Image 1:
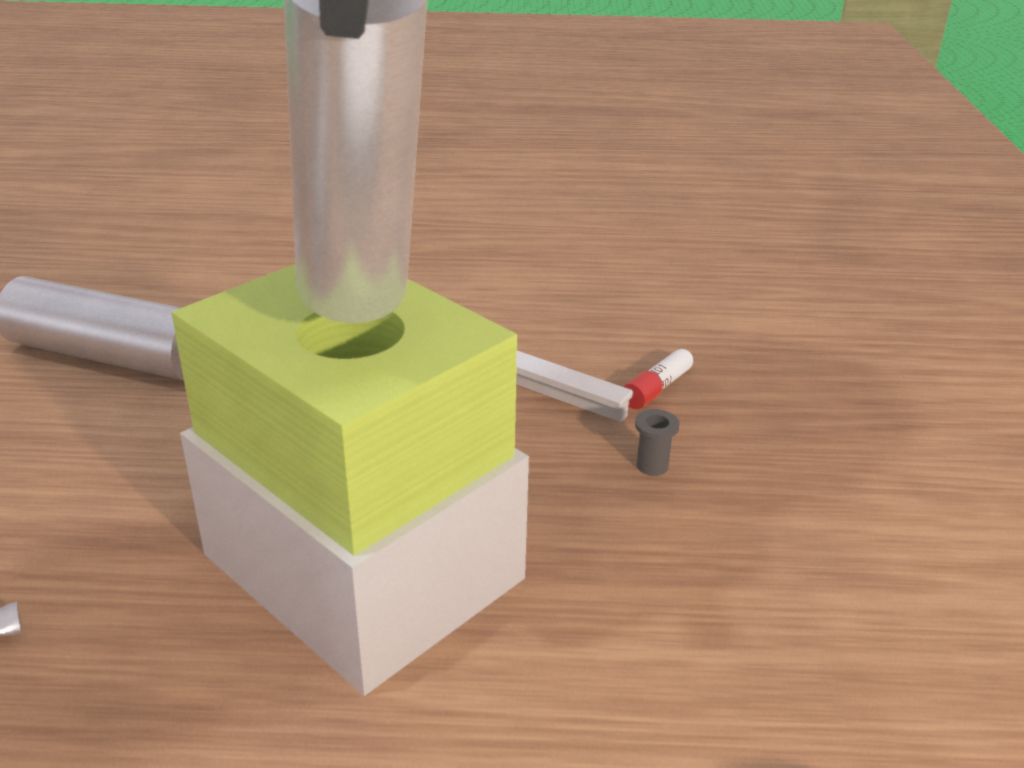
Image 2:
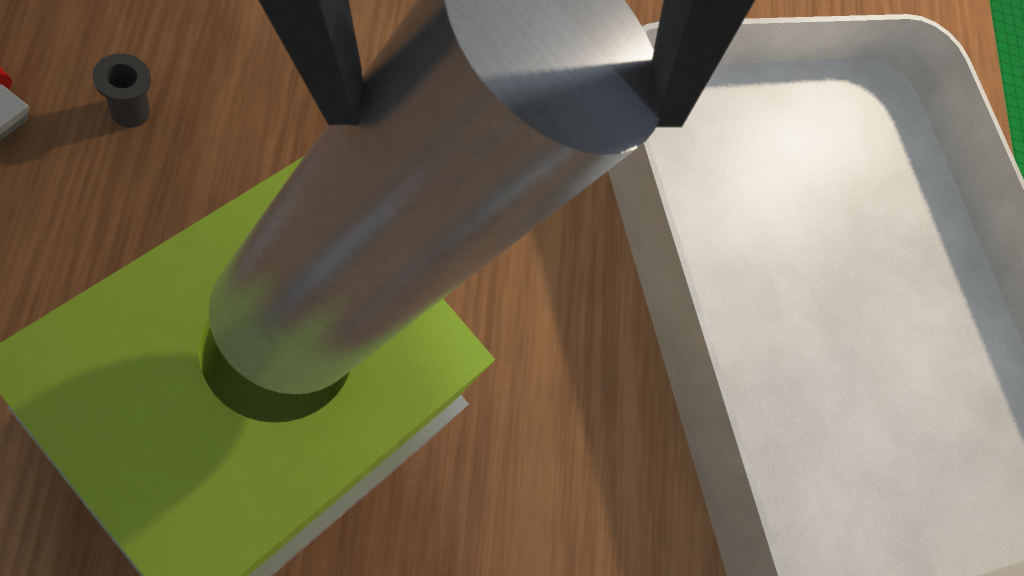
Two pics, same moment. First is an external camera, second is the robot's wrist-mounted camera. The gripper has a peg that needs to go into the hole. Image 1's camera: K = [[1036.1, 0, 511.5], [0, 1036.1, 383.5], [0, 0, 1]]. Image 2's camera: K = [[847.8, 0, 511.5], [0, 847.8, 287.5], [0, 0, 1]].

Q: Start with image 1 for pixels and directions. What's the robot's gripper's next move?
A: Tilt the peg's upper end 4 deg to the left and 17 deg away from the viewer, pivoting on its lower end. Shift the peg 1 mm to the left and 2 mm away from the viewer. Then guide it straight in.
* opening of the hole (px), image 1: x=350, y=330
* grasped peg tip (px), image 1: x=352, y=282
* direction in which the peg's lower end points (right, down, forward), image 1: [-0.13, 0.64, 0.76]
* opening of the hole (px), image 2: x=278, y=348
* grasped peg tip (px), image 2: x=289, y=317
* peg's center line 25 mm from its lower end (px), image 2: x=339, y=266
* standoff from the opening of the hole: 16 mm
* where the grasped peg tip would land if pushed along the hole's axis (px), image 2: x=286, y=341
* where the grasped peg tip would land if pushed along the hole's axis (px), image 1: x=355, y=332
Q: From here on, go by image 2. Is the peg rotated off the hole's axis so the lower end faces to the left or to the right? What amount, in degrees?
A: 17 deg left
